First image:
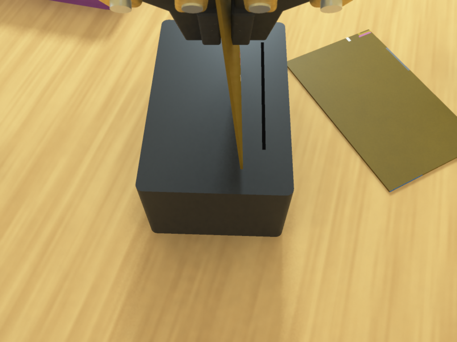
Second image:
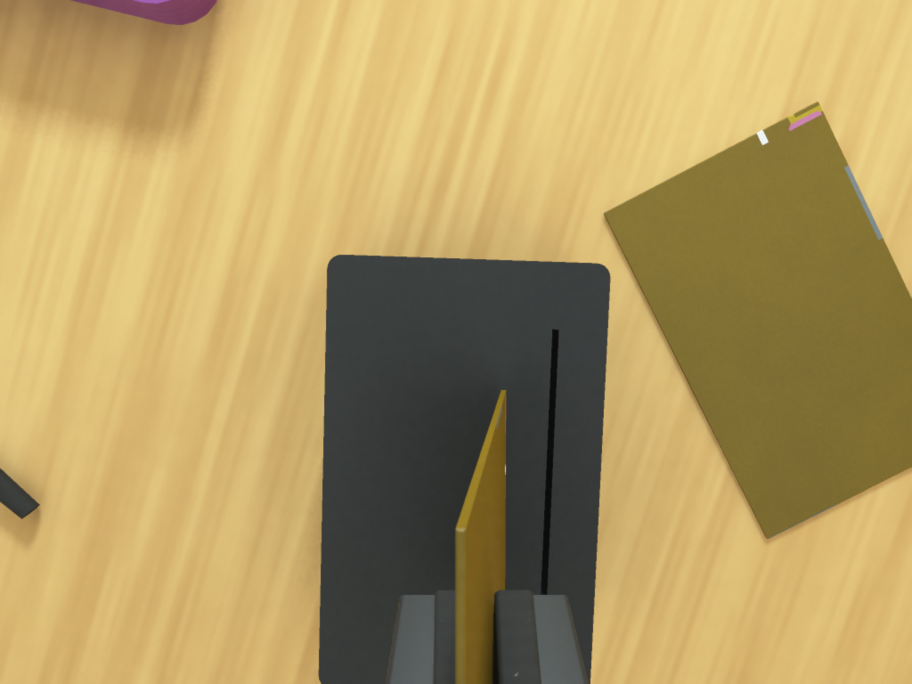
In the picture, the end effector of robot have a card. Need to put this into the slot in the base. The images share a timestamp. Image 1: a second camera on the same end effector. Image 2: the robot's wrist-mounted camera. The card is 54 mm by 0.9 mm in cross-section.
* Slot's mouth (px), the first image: (263, 91)
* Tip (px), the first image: (240, 106)
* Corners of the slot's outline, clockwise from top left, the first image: (260, 44), (263, 44), (265, 147), (262, 147)
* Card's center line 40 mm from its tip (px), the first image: (229, 17)
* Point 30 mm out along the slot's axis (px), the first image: (269, 30)
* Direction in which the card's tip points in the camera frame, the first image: [0.10, 0.52, 0.85]
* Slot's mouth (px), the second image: (549, 470)
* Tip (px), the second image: (503, 531)
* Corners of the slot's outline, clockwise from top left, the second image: (552, 334), (558, 334), (546, 601), (540, 601)
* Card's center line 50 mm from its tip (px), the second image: (486, 647)
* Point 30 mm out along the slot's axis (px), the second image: (571, 515)
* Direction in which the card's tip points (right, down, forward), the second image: [0.10, -0.08, 0.99]
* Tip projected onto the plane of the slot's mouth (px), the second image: (501, 525)
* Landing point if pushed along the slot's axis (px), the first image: (240, 113)
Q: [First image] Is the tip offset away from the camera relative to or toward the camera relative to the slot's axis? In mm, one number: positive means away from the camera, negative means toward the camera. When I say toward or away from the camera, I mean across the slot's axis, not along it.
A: -11.6
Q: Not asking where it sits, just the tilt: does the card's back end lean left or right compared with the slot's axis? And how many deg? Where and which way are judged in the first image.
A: Left, 6.0°
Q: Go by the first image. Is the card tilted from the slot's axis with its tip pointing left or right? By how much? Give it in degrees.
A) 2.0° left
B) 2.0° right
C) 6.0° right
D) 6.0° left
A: C
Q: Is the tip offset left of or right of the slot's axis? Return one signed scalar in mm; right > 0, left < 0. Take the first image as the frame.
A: -8.1
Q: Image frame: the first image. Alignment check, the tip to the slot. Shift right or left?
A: Right
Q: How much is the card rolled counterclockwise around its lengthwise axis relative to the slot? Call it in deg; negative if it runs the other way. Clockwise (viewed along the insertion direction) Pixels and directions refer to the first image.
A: 1.9
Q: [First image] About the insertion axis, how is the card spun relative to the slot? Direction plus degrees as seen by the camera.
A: CCW 1.9°
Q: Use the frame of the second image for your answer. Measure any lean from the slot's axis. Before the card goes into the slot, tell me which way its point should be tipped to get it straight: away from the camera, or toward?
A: Toward
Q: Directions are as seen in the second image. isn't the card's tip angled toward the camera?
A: no
